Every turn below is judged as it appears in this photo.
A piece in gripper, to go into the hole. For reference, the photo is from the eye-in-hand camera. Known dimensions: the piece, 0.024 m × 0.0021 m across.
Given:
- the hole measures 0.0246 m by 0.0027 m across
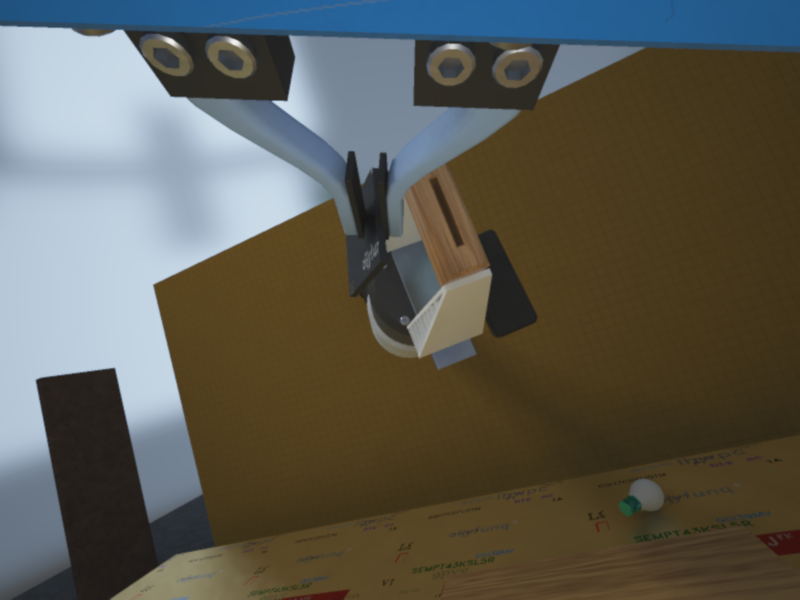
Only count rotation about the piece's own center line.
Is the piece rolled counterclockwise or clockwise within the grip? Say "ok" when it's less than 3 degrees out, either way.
Counterclockwise
